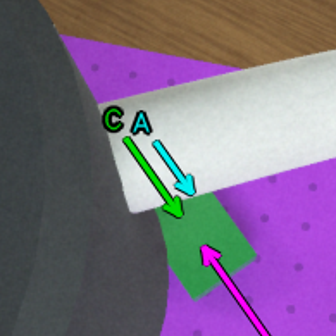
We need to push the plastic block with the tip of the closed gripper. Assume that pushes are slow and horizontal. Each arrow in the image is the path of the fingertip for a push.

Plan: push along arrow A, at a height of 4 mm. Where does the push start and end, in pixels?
From [156, 143] to [191, 192]

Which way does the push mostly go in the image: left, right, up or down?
down

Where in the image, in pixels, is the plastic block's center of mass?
[193, 233]

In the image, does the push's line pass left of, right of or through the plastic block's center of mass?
Right of it

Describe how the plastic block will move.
It slides, and turns clockwise by about 15° (seen from above).
